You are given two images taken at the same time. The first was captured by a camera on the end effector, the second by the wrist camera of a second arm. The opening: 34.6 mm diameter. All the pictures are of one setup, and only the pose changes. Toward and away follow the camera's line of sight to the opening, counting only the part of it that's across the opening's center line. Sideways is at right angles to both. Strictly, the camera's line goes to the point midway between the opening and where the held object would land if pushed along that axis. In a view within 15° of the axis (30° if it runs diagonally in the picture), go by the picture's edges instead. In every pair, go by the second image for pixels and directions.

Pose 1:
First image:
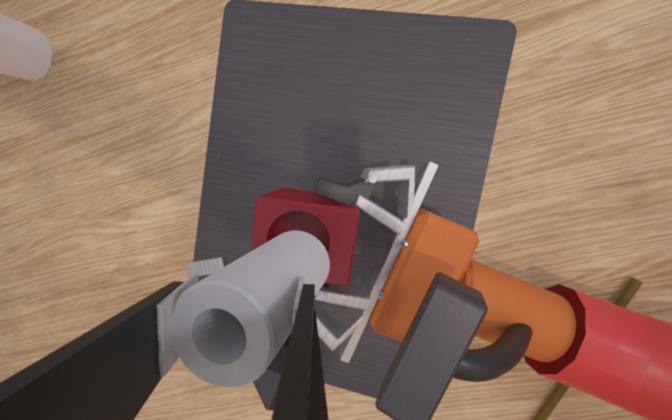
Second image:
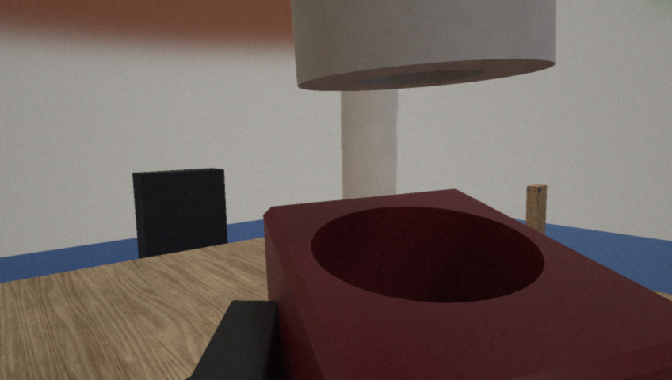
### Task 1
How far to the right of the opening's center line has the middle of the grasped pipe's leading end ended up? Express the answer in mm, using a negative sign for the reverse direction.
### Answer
-1.6
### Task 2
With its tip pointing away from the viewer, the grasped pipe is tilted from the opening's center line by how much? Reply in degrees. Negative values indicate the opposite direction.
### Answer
-7.6
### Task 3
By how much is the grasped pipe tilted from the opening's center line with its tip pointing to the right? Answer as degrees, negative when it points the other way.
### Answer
+5.0
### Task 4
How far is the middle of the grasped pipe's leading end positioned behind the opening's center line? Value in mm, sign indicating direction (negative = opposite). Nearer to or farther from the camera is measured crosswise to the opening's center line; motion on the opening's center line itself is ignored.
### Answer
-5.1
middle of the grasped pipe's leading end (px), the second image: [419, 78]
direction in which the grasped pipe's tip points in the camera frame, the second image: [0.07, 0.99, 0.15]
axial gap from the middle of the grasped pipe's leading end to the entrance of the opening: 25.0 mm

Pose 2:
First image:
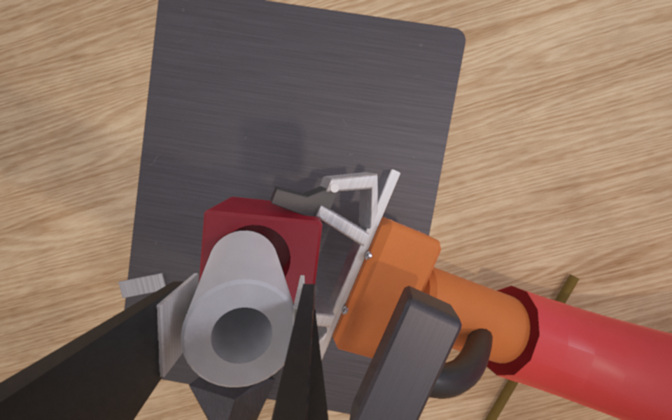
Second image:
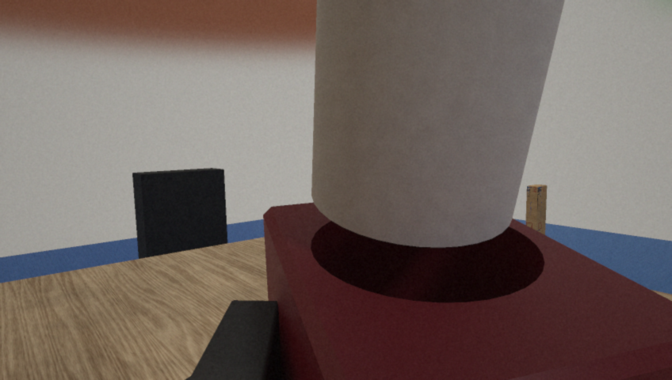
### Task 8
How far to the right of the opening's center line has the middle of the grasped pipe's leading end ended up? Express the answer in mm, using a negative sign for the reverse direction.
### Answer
-2.4
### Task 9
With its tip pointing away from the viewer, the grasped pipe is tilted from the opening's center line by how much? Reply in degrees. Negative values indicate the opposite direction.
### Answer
+6.3
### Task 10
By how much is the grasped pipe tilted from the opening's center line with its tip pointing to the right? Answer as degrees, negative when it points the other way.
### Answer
-4.4
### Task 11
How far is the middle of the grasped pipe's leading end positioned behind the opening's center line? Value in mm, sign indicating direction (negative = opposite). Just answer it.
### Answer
+3.7
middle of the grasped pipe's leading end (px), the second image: [409, 195]
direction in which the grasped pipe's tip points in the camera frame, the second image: [-0.05, 0.91, 0.41]
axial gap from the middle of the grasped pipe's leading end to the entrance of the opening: 6.4 mm

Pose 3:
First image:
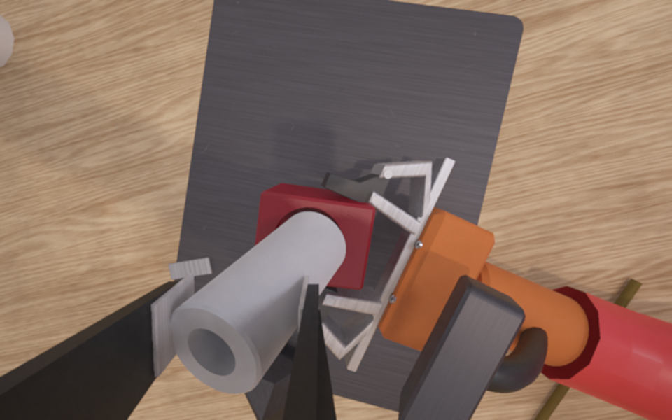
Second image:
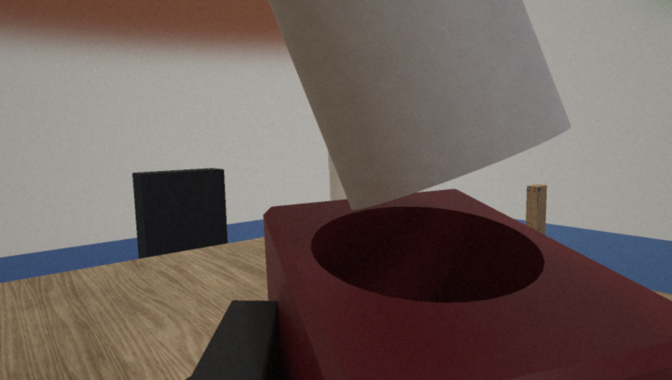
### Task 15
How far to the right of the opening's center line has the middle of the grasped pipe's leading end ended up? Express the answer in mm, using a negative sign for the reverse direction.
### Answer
+3.8
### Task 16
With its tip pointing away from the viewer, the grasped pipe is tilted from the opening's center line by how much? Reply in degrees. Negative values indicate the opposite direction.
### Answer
-10.1
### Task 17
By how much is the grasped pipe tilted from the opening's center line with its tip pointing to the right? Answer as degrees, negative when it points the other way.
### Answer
+24.4
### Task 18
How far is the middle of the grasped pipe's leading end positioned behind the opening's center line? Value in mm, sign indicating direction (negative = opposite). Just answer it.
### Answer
-1.2
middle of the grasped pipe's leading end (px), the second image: [453, 168]
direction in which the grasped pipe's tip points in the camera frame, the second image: [0.37, 0.93, 0.02]
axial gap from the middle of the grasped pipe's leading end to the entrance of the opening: 12.4 mm

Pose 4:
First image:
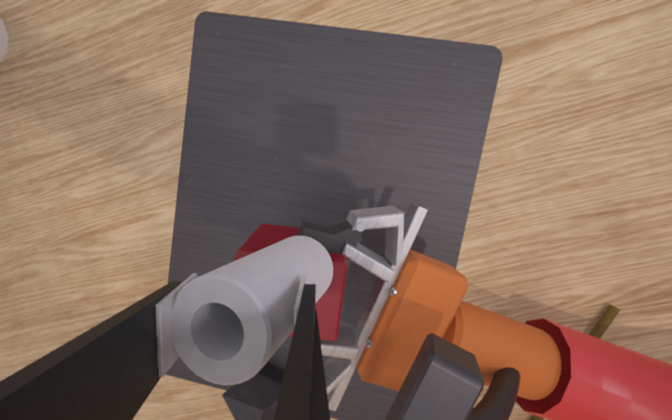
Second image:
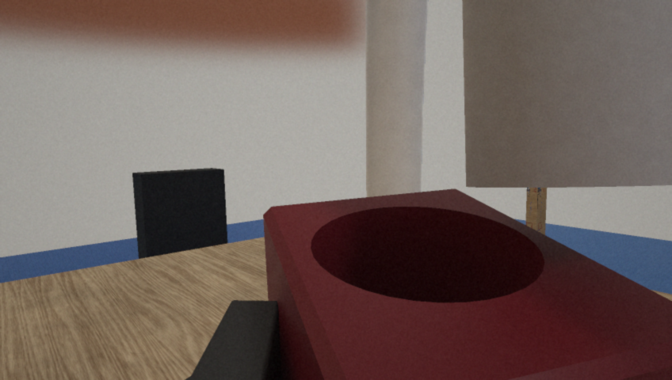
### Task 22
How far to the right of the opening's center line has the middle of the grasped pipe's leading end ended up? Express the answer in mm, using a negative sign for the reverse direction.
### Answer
+21.0
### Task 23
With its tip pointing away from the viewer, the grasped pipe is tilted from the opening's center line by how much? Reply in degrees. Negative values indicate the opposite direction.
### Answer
-14.2
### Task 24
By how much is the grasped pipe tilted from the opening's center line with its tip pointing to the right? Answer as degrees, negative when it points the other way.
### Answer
+6.8
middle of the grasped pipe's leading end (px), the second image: [579, 184]
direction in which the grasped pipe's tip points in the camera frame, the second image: [0.03, 1.00, 0.02]
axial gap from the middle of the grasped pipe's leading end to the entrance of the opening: 9.9 mm

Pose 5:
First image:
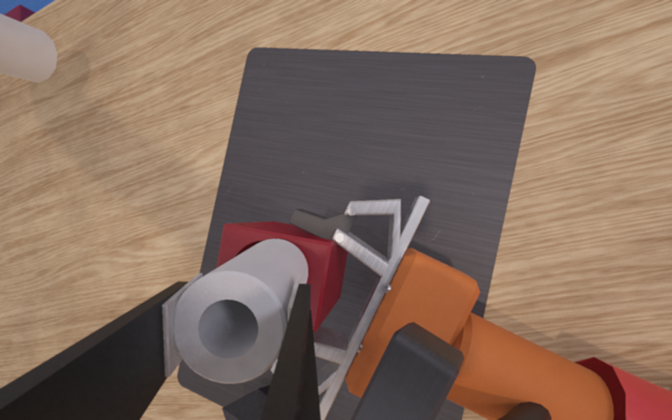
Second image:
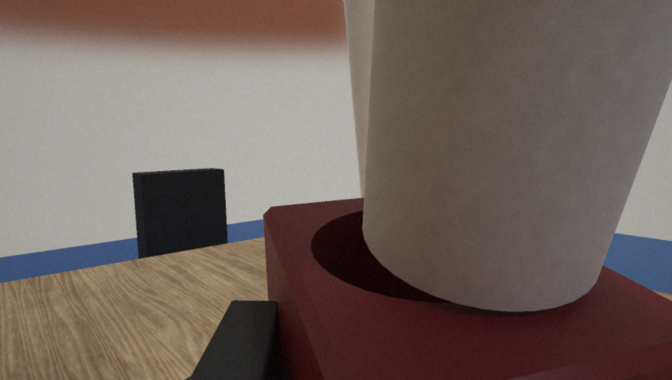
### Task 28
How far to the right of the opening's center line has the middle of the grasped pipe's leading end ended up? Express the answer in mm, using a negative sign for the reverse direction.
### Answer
+7.3
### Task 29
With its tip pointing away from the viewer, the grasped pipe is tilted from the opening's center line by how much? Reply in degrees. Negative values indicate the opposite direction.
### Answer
+9.8
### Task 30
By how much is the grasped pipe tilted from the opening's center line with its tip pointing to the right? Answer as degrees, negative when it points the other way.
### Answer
-4.1
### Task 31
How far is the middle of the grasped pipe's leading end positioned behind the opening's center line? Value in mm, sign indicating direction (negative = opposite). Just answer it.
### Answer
-3.9
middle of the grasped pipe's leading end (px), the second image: [474, 232]
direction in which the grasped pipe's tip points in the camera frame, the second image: [-0.02, 0.89, 0.46]
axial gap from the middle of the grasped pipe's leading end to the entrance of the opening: 4.0 mm

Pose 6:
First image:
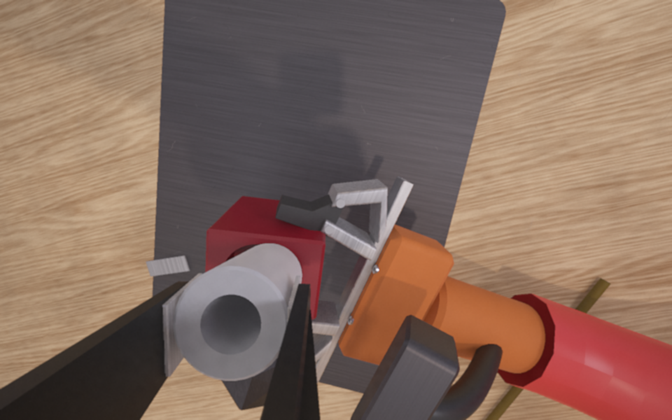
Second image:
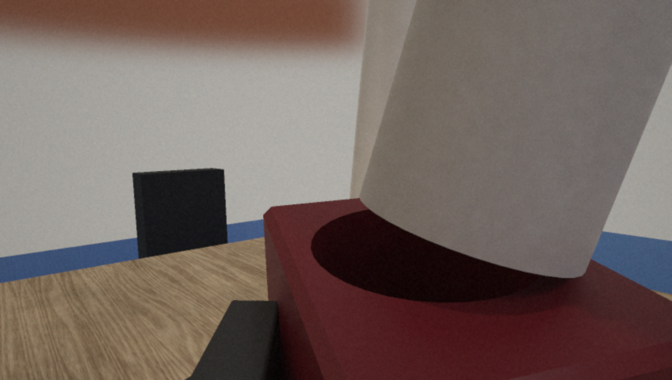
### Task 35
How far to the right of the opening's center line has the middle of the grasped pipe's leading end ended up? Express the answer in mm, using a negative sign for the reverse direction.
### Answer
+6.0
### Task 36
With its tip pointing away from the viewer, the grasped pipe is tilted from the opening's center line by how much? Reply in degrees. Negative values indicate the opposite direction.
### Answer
-9.2
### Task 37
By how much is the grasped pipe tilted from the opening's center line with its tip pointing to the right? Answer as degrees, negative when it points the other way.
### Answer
-13.9
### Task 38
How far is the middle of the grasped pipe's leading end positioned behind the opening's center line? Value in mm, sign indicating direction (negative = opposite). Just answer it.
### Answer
-3.3
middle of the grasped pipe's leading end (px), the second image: [465, 226]
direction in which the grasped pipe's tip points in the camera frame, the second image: [-0.27, 0.94, 0.19]
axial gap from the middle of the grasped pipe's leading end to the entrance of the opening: 4.6 mm
